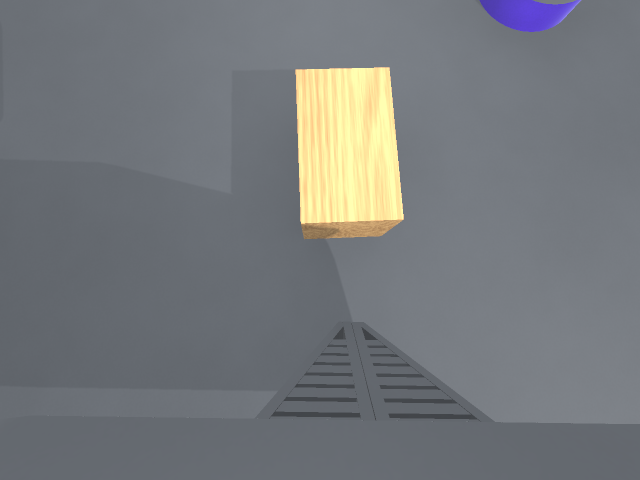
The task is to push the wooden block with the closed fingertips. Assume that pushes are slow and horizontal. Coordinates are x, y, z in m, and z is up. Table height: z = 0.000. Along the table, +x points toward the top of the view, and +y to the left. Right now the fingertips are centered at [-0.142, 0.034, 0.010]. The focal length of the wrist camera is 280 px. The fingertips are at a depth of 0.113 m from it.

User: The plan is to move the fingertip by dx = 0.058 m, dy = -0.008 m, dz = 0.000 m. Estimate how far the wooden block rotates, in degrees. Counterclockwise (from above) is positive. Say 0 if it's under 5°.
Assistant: 9

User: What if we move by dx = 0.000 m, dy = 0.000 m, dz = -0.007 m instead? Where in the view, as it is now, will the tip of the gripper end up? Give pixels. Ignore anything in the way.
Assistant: [348, 330]

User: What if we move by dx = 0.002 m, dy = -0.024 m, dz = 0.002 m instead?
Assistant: [410, 328]
